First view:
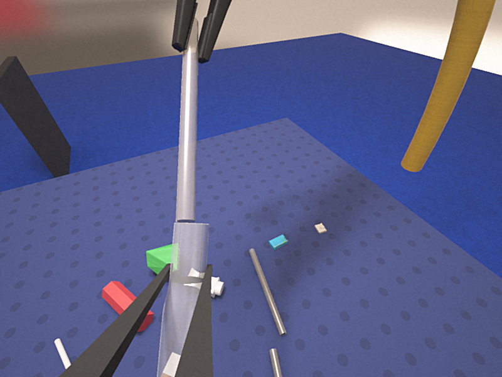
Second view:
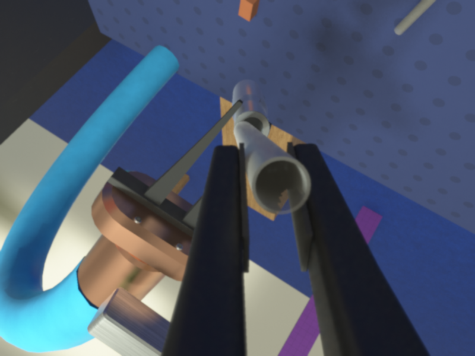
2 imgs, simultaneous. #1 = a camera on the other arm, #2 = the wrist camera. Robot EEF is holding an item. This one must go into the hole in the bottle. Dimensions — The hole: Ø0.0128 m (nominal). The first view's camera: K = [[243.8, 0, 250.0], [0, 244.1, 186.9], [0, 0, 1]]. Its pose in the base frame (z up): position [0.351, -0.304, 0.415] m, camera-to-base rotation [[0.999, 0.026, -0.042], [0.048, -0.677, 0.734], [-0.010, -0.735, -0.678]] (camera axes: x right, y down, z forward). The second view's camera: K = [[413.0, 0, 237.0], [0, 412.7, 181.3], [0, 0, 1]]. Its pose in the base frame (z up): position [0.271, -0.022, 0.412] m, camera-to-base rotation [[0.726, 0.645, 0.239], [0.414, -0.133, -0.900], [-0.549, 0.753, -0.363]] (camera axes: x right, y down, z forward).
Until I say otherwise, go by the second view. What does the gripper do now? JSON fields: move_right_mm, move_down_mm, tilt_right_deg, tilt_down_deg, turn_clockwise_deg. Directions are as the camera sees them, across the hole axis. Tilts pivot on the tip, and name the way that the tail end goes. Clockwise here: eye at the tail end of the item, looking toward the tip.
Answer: {"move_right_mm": 4.6, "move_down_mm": -1.1, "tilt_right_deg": -2, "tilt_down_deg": 10, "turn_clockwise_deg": 0}
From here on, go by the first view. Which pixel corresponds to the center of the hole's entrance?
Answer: [192, 223]
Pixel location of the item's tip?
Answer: [185, 221]
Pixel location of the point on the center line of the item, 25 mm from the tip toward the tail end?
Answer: [186, 179]
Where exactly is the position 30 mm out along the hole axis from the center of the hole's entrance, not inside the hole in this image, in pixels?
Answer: [195, 172]
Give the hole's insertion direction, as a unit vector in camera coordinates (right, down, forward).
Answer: [-0.03, 0.98, -0.18]
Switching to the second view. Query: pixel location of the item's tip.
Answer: [243, 131]
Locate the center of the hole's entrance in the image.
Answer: [252, 128]
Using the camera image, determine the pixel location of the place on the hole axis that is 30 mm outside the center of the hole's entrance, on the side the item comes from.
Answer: [254, 143]
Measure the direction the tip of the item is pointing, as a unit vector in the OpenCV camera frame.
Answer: [-0.03, -0.19, 0.98]
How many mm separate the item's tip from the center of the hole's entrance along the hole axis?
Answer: 1.1 mm
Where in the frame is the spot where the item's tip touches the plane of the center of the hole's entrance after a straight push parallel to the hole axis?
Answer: [243, 130]
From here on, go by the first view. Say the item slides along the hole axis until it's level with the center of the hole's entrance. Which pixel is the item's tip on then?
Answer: [185, 223]
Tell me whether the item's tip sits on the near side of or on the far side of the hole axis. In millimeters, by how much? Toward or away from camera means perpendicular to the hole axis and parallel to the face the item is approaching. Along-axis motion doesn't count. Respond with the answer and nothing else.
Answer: Near side, 3.1 mm
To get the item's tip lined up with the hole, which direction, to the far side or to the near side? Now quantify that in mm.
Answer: Far side, 3.1 mm
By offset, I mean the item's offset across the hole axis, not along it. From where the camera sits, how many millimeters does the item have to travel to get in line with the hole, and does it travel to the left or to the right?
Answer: 3.6 mm, to the right
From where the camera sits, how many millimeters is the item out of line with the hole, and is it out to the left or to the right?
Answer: 3.6 mm, to the left
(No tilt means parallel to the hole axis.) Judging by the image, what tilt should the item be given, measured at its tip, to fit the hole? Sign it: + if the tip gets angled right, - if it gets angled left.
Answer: -3°
